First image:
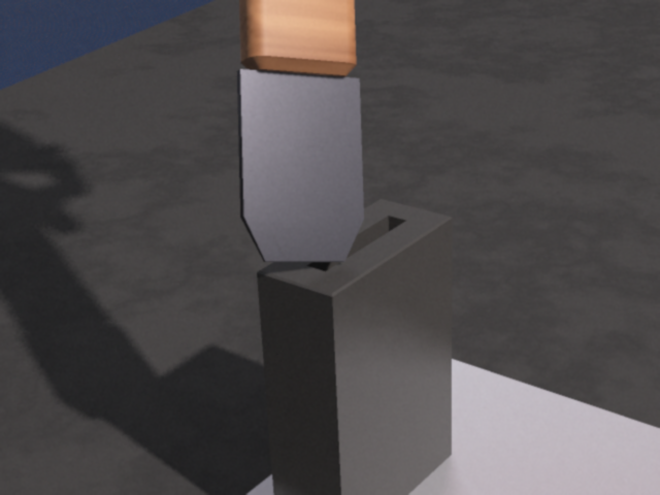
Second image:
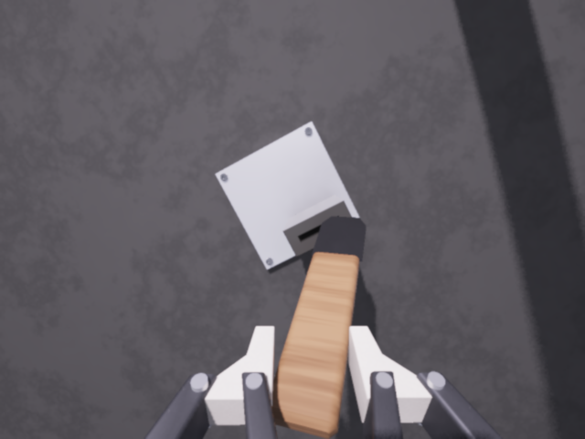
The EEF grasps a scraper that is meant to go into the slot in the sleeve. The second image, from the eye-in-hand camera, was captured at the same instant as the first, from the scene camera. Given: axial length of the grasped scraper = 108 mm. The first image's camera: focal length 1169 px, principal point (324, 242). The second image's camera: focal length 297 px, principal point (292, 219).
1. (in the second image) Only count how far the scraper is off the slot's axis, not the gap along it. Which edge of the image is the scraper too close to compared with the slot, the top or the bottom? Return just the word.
top

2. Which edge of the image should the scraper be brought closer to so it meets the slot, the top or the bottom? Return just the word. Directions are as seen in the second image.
bottom

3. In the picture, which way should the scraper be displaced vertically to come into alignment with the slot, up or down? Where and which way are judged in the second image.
Down

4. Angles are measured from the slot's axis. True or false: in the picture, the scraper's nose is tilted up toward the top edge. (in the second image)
True

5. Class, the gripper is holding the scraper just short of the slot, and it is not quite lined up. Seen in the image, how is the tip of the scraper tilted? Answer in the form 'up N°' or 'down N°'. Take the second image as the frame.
up 26.7°

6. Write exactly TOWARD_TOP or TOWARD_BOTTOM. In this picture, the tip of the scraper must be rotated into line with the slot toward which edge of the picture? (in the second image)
TOWARD_BOTTOM

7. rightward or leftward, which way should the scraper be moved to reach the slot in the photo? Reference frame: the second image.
leftward

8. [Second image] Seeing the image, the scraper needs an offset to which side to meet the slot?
The left

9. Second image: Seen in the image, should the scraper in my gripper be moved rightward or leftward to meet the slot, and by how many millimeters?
Leftward, 14.5 mm

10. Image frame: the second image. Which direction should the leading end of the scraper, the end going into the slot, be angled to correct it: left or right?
left

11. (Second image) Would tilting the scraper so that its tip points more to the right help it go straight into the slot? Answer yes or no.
no

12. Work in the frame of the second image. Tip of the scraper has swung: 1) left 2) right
2

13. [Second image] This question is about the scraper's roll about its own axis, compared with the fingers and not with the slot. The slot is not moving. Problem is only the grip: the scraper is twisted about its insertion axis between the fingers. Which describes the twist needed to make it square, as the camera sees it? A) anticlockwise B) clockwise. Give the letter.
B

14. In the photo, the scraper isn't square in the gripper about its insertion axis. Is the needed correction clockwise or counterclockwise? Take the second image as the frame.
Clockwise

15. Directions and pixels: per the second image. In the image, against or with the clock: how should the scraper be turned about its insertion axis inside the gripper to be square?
with the clock

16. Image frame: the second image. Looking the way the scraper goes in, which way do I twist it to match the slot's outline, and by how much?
Counterclockwise, 25.7°

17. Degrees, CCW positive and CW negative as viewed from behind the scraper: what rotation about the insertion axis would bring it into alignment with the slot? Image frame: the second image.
25.7°

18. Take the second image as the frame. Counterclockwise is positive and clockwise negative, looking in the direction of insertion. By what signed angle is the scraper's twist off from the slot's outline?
-25.7°
